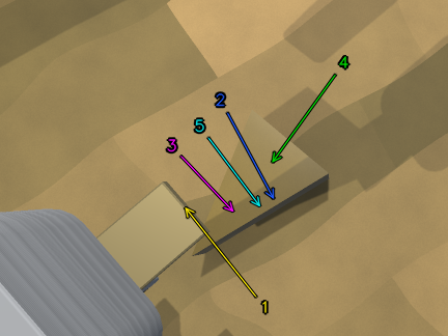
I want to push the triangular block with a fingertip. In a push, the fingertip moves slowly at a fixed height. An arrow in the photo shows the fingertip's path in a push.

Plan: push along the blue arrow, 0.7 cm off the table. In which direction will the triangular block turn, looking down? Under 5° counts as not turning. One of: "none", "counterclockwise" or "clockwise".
clockwise
